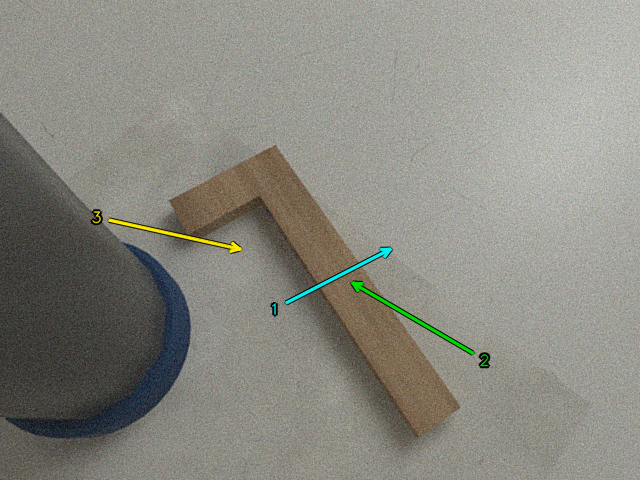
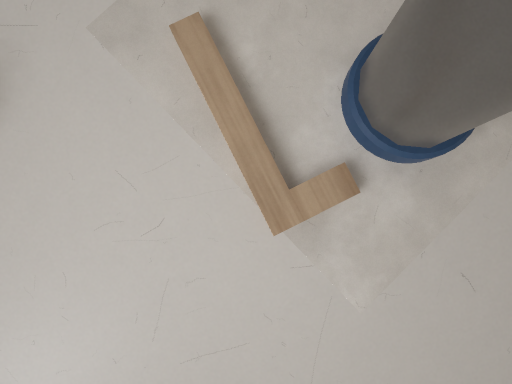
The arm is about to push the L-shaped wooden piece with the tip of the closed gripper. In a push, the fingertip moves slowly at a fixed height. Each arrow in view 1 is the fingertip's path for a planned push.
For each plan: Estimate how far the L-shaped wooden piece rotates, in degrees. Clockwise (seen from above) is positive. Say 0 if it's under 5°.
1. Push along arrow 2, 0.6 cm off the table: 11
